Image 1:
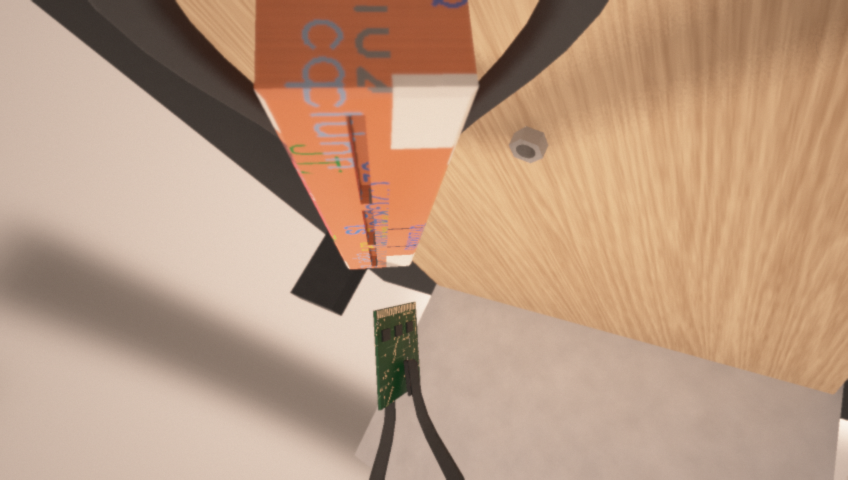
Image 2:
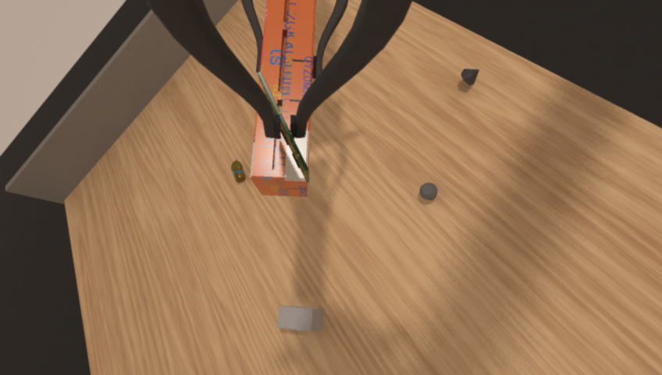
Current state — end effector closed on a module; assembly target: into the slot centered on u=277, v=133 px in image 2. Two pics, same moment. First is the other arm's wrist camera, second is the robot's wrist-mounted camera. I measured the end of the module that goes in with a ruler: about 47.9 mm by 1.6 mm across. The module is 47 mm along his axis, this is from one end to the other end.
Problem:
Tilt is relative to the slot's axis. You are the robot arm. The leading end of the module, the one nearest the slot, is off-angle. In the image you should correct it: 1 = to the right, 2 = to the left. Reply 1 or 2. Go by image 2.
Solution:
2

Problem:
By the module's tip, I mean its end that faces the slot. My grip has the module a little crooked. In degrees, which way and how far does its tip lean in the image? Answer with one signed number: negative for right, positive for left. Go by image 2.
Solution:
-2°

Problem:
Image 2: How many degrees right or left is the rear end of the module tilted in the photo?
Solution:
2° left.

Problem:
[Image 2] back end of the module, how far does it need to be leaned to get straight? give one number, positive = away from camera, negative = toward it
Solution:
+8°

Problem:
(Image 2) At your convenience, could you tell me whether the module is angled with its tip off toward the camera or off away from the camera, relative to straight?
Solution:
Away

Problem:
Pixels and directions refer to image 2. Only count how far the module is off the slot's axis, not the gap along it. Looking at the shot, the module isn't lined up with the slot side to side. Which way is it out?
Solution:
Right

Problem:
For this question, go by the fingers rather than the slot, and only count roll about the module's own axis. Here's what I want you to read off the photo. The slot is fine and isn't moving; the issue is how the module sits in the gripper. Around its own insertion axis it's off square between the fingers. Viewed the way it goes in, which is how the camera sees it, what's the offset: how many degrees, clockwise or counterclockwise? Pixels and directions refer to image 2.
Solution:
25 degrees counterclockwise

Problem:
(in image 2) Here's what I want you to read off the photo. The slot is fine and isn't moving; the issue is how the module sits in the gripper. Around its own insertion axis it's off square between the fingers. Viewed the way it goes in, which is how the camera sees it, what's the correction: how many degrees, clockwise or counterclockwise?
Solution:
25 degrees clockwise

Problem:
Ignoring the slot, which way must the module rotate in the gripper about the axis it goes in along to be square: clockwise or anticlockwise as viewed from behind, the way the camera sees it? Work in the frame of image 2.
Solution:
clockwise

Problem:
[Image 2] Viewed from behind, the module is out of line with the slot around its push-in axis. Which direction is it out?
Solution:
Counterclockwise

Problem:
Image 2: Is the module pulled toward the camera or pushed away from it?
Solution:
pulled

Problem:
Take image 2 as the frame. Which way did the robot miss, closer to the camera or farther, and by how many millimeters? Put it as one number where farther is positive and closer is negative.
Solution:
-18.6 mm

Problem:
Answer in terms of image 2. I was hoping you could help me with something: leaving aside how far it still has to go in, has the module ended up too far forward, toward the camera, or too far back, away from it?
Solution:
forward
